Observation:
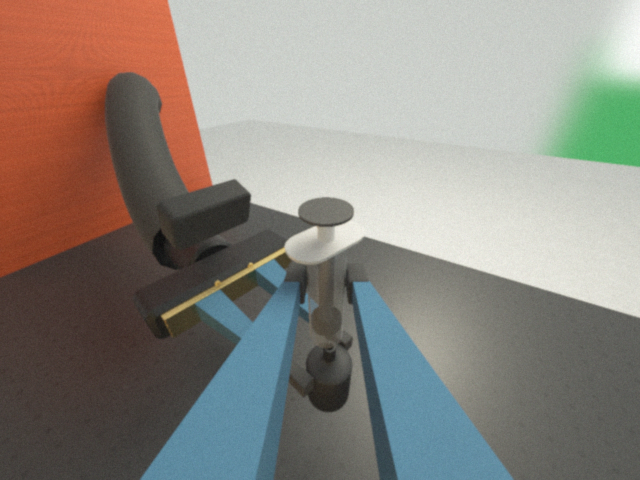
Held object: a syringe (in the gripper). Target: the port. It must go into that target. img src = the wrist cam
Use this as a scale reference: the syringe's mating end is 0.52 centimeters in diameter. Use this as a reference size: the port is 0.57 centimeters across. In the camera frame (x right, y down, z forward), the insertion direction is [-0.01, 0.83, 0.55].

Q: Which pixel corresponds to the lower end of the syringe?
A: (326, 345)

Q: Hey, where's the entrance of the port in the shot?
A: (329, 346)

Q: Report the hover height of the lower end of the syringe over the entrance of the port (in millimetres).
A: 0.3 mm

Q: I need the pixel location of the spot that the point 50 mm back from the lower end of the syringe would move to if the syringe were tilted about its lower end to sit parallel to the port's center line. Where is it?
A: (327, 291)

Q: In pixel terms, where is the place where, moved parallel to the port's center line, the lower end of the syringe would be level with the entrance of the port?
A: (326, 346)

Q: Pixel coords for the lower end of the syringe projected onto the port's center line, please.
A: (329, 346)

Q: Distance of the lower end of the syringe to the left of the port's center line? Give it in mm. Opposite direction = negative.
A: 2.1

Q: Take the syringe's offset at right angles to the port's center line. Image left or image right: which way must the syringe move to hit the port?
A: Image right

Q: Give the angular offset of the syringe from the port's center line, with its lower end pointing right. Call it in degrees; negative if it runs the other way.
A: 1

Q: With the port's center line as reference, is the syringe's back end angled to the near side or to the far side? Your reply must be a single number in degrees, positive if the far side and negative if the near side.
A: -1

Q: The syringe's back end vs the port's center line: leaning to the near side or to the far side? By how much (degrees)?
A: Near side, 1°

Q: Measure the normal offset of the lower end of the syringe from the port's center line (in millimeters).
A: 2.1 mm
